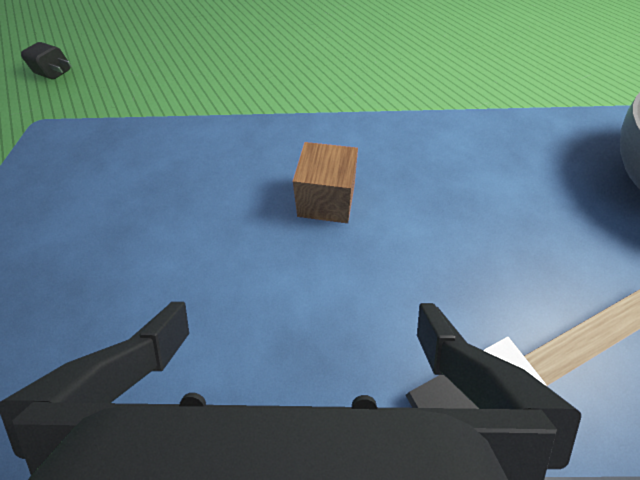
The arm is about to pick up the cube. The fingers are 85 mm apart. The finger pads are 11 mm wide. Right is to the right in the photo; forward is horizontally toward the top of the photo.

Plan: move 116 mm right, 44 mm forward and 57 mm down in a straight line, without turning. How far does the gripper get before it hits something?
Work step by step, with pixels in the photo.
Path of the gripper's tip: (301, 318) to (510, 277)
Height above the table: 99 mm to 43 mm
Nothing is in the way.
Answer: All the way
